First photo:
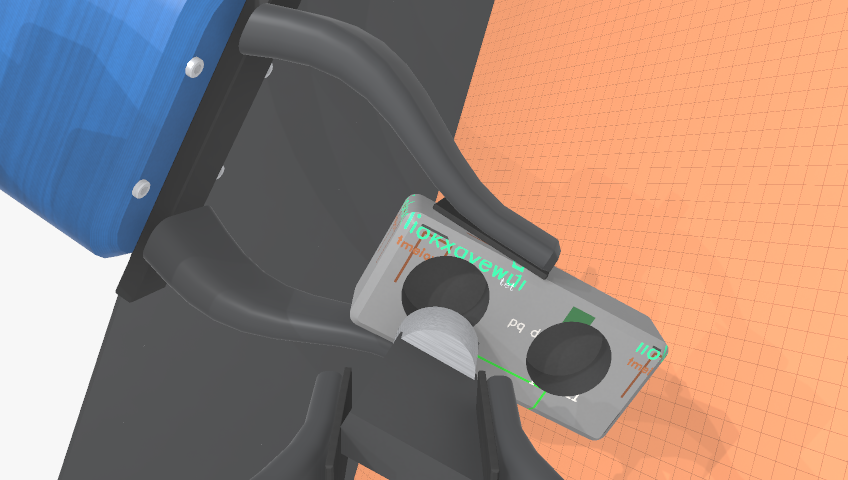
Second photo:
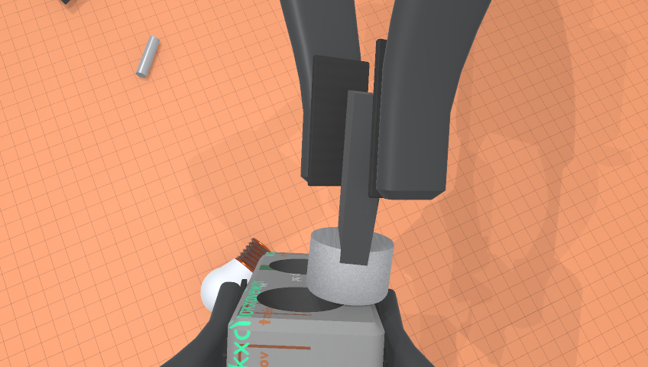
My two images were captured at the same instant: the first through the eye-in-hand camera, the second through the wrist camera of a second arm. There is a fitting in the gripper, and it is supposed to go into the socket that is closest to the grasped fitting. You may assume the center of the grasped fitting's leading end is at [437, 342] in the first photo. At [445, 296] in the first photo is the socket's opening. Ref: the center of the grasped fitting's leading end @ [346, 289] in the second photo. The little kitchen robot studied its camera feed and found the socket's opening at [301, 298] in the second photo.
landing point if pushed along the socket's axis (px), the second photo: [346, 296]
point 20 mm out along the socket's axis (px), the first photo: [447, 337]
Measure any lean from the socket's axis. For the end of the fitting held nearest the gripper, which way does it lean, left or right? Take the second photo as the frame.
right
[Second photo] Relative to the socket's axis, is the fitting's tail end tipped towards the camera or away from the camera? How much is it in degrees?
towards, 7 degrees
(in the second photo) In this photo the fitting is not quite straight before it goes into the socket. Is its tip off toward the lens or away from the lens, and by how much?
Away from the lens, 7°
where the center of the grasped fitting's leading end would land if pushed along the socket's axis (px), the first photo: [437, 339]
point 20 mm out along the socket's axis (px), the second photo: [305, 213]
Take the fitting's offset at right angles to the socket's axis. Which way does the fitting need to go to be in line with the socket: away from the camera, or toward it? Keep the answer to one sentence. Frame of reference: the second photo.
It needs to go toward the camera.
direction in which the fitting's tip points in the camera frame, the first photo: [0.13, -0.35, 0.93]
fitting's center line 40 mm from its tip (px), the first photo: [413, 443]
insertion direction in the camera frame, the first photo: [0.00, -0.35, 0.94]
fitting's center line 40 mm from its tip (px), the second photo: [366, 124]
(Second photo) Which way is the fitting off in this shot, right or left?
It's off to the right.
